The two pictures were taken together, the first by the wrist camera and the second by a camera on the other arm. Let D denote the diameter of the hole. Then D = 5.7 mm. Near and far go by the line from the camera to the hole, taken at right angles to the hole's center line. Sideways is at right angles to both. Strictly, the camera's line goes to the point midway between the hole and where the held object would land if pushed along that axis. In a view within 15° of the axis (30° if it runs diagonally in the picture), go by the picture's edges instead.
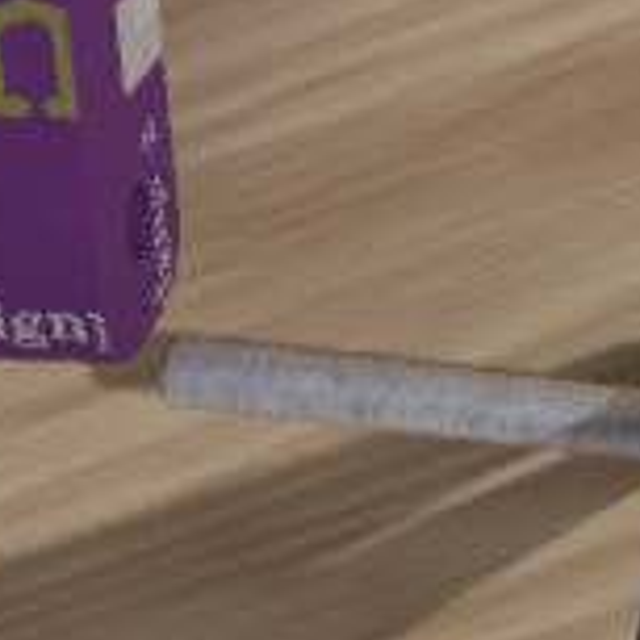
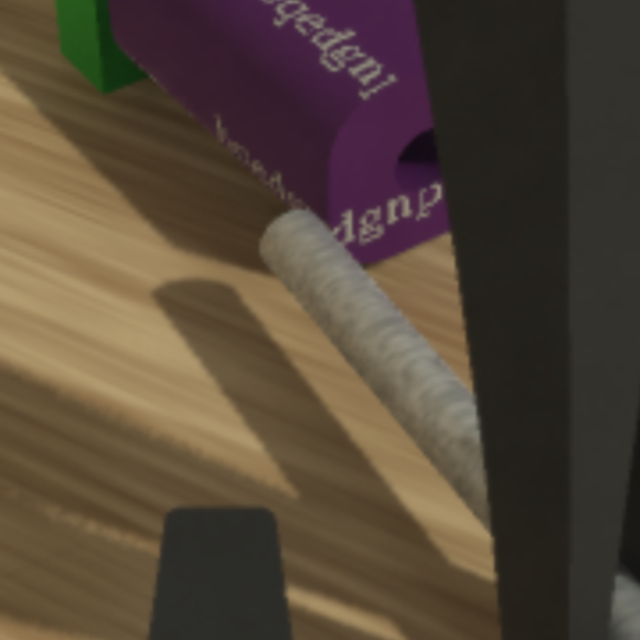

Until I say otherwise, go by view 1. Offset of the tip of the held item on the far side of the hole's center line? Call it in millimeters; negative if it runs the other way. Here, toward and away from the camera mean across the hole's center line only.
+7.5
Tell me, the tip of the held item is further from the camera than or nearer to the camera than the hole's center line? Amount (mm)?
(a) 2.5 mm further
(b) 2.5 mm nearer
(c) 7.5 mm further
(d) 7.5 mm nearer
c
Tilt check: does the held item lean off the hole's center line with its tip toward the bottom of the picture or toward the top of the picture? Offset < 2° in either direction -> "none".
up
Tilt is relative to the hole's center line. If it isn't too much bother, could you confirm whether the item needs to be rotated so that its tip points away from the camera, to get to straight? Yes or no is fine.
Yes
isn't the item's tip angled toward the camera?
yes
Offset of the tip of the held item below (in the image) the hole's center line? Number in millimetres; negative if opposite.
+10.6
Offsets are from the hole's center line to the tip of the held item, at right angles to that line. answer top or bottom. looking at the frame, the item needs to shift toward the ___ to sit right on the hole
top
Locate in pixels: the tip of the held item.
(165, 370)
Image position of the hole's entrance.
(140, 221)
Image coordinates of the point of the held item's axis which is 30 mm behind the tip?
(567, 415)
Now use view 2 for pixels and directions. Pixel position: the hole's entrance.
(425, 160)
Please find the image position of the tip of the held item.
(286, 233)
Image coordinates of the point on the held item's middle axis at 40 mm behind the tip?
(588, 587)
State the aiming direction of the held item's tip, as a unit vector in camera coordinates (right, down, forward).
[-0.45, -0.51, 0.74]
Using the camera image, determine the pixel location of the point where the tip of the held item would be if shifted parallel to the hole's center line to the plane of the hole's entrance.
(283, 231)
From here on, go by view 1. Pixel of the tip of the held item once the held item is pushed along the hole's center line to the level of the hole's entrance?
(161, 370)
